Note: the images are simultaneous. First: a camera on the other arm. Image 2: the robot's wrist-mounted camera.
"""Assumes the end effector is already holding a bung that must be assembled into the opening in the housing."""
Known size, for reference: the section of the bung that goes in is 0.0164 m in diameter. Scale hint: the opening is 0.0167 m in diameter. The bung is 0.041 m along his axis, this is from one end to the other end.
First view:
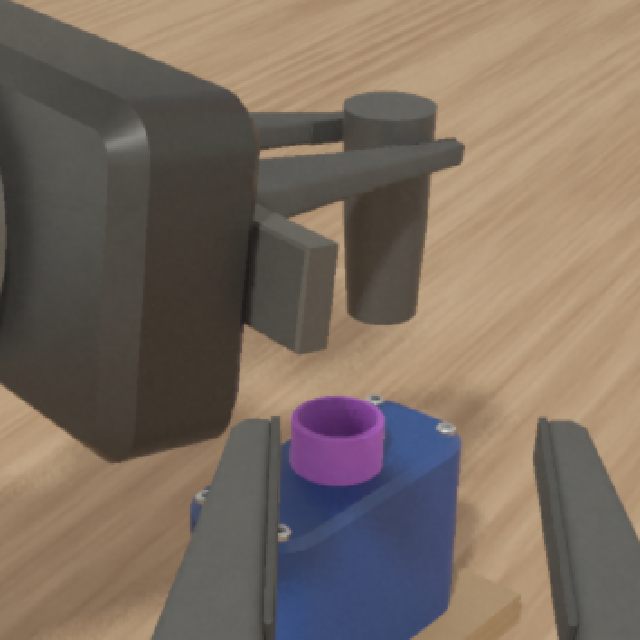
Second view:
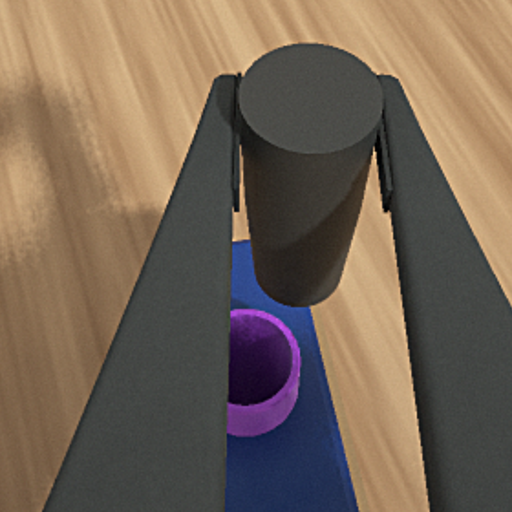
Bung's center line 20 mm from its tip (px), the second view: (303, 194)
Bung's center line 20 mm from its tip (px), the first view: (385, 214)
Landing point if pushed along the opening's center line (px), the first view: (376, 427)
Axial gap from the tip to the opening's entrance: 26 mm
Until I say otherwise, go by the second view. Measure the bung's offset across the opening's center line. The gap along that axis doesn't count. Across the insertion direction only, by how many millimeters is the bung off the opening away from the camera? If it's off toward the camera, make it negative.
+4 mm
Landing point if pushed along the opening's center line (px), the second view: (292, 340)
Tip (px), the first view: (381, 310)
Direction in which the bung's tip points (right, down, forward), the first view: [-0.02, 0.86, 0.50]
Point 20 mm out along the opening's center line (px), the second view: (244, 305)
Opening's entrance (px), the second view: (245, 358)
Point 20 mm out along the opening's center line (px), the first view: (340, 329)
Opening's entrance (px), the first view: (337, 416)
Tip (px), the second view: (298, 266)
